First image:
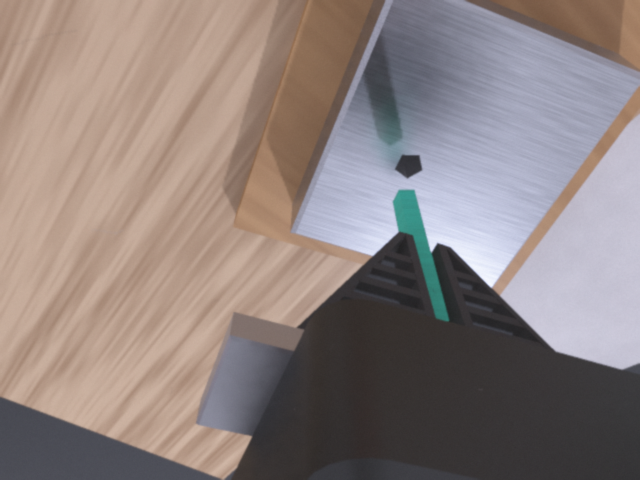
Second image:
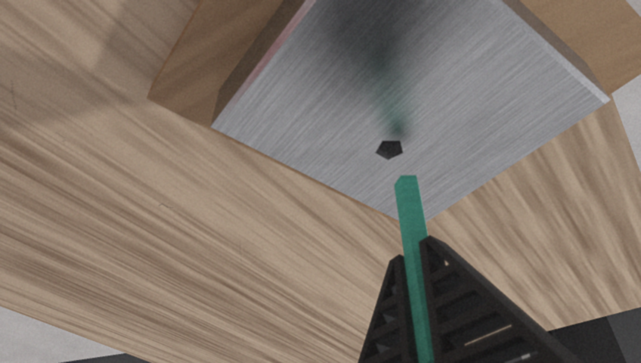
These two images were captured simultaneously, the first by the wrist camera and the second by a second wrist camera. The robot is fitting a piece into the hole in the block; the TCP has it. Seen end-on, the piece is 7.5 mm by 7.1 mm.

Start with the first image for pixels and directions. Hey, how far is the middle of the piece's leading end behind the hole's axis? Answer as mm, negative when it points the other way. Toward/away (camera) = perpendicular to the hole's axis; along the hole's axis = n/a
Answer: 4.4

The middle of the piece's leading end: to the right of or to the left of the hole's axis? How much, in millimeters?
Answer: 3.4 mm left

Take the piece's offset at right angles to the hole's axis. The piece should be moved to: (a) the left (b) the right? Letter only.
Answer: b
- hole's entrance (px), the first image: (409, 165)
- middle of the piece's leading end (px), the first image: (405, 198)
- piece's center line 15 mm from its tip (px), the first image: (412, 227)
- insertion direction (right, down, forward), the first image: [0.00, -0.59, 0.80]
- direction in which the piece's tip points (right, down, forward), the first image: [0.00, -0.59, 0.80]
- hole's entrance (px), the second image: (389, 149)
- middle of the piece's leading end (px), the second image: (406, 182)
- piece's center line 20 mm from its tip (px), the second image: (416, 237)
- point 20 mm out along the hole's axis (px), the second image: (396, 199)
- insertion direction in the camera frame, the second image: [0.00, -0.74, 0.67]
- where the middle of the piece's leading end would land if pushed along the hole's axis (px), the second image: (402, 157)
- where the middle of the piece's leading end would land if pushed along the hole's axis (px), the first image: (401, 180)

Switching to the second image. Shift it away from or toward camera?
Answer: Toward

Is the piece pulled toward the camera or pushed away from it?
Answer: pushed
